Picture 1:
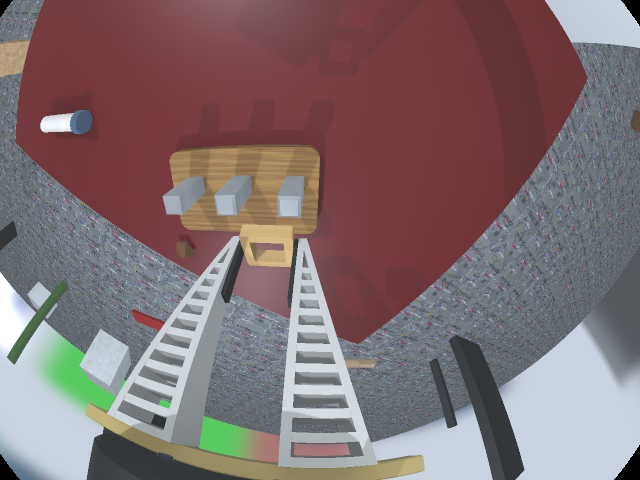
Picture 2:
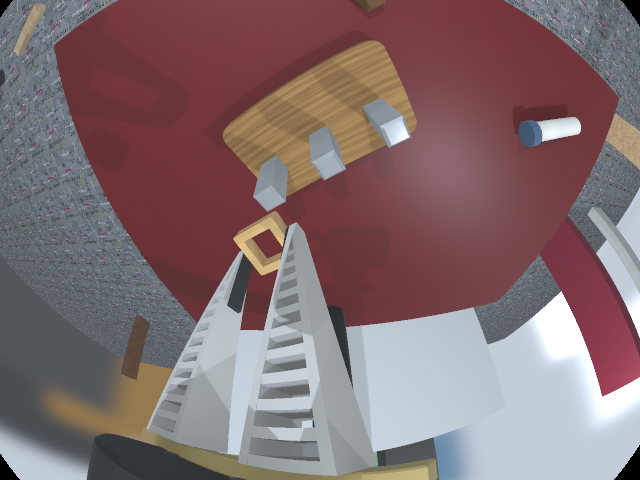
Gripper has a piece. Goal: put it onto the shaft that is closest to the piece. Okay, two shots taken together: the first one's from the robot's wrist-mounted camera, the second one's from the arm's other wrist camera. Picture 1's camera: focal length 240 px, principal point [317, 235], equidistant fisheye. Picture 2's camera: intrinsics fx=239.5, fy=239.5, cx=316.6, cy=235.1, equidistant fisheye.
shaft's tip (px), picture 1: [288, 208]
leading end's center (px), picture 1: [270, 240]
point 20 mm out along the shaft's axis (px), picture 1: [285, 221]
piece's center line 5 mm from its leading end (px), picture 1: [269, 248]
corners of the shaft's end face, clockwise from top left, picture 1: [279, 199], [297, 200], [297, 216], [280, 215]
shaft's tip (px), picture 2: [269, 200]
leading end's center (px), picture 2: [270, 241]
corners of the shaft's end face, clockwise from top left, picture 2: [256, 199], [270, 190], [281, 202], [267, 210]
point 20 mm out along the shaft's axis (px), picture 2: [266, 219]
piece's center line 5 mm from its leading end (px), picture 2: [267, 245]
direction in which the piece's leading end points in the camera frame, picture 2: [0.12, -0.47, 0.87]
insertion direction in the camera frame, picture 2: [-0.06, -0.71, 0.70]
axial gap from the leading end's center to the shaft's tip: 42 mm
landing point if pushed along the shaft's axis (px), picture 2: [275, 196]
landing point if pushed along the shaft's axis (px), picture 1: [280, 208]
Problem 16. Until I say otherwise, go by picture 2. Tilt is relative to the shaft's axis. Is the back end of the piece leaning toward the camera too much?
Yes
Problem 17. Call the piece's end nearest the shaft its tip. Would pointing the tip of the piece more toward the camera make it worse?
No
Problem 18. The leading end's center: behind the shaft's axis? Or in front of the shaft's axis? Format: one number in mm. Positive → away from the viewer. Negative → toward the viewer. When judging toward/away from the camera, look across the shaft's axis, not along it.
-5
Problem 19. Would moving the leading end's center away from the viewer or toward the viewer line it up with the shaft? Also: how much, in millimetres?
5 mm away
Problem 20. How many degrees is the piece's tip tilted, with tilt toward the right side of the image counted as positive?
14°
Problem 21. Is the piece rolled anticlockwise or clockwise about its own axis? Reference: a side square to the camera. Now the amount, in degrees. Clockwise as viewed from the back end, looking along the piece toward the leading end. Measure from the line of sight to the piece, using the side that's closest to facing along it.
28 degrees clockwise
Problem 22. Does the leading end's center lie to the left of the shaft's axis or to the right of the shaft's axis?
right
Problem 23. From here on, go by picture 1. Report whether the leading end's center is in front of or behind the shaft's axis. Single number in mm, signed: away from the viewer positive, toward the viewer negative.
2
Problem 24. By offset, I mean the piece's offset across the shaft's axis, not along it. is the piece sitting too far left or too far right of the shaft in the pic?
too far left
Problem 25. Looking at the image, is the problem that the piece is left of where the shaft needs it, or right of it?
It's left of it.
